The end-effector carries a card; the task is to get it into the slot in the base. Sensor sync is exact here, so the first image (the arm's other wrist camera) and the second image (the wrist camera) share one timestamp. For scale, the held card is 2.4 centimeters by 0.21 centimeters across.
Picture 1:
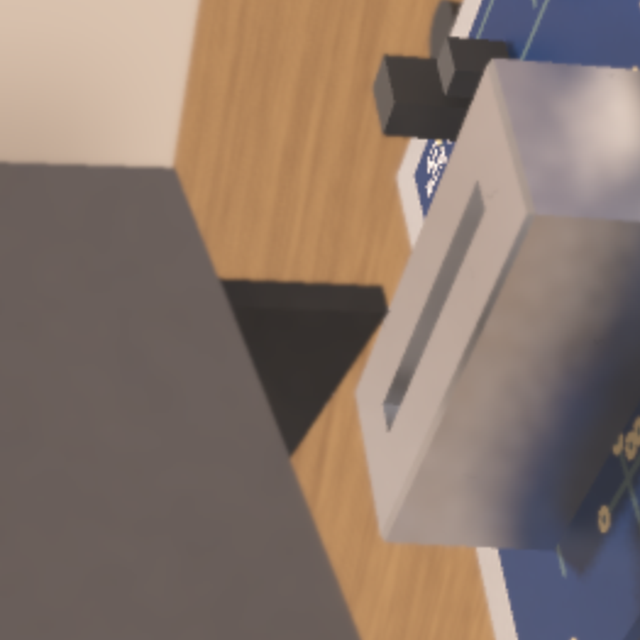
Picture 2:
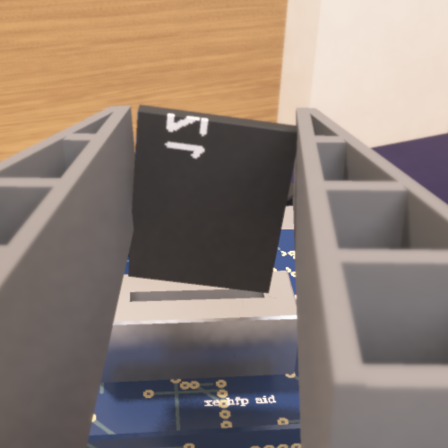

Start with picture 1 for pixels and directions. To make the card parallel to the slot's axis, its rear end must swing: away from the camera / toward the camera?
away

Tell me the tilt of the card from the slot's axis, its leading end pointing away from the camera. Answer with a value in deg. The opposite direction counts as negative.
6

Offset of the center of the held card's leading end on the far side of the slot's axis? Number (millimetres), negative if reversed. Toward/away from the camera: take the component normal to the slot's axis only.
-4

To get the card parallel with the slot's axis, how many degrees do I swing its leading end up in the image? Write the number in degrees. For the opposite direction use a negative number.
-1

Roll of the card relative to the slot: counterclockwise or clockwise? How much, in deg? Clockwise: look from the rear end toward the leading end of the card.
clockwise, 9°

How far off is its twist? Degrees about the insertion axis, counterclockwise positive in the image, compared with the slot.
-9
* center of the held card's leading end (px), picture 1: [327, 391]
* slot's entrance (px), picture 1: [430, 313]
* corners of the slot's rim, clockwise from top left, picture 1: [477, 179], [485, 210], [388, 434], [382, 404]
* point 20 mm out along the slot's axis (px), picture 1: [156, 295]
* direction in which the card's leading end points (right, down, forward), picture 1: [0.97, 0.05, 0.22]
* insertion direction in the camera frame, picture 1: [0.99, 0.07, 0.12]
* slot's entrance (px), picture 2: [197, 294]
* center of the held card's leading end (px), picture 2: [199, 281]
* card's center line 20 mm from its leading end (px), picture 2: [211, 185]
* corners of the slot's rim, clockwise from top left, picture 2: [129, 292], [262, 288], [264, 297], [129, 301]
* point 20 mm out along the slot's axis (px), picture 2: [200, 202]
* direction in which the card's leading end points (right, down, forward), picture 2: [-0.14, 0.82, 0.55]
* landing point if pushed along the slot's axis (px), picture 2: [197, 320]
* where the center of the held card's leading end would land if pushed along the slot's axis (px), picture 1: [446, 398]
